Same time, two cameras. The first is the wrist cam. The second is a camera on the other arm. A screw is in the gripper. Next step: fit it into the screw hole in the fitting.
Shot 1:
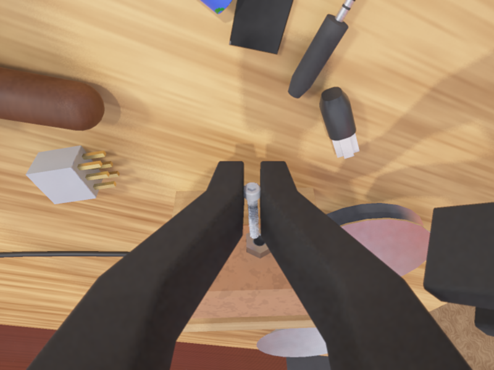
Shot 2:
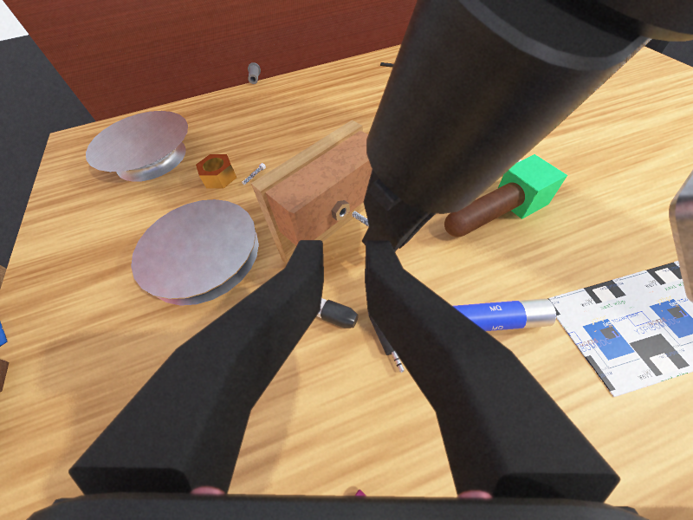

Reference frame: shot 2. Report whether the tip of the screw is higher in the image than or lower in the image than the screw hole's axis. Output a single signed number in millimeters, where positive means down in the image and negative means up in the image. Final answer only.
-3
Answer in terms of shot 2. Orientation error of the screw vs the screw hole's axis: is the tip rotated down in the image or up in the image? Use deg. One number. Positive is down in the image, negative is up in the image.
1.7
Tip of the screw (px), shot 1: x=254, y=234
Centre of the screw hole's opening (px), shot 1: x=259, y=239
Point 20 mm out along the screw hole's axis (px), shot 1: x=260, y=213
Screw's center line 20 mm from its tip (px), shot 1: x=252, y=206
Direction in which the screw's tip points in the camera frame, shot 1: [0.04, 0.67, 0.74]
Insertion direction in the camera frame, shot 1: [0.01, 0.67, 0.74]
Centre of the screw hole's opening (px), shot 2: x=343, y=212
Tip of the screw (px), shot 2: x=353, y=213
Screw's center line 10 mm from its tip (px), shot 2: x=365, y=221
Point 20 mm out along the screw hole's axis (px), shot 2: x=364, y=227
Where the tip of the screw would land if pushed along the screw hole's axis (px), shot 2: x=345, y=207
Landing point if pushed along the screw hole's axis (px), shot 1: x=254, y=244
